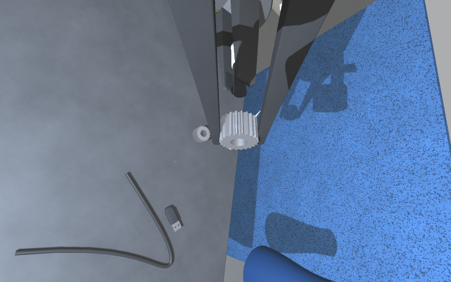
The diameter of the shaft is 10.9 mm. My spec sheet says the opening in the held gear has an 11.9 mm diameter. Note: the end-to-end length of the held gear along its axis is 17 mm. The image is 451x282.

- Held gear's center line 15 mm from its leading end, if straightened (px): [239, 138]
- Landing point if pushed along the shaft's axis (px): [237, 92]
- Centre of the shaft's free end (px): [240, 93]
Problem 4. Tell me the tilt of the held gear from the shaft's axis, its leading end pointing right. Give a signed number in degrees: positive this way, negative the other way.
0
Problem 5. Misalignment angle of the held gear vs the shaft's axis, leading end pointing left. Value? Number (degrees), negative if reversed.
0
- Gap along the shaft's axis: 27 mm
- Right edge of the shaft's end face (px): [247, 92]
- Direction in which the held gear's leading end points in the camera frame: [0.00, -0.90, 0.43]
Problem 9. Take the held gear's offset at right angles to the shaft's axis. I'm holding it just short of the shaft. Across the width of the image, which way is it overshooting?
To the left.
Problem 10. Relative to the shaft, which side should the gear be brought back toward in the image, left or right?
Right
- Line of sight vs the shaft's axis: 47°
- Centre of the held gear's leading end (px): [238, 120]
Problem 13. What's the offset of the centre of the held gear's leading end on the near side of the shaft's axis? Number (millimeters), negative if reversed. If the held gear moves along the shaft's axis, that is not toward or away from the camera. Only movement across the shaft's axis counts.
0
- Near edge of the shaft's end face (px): [239, 88]
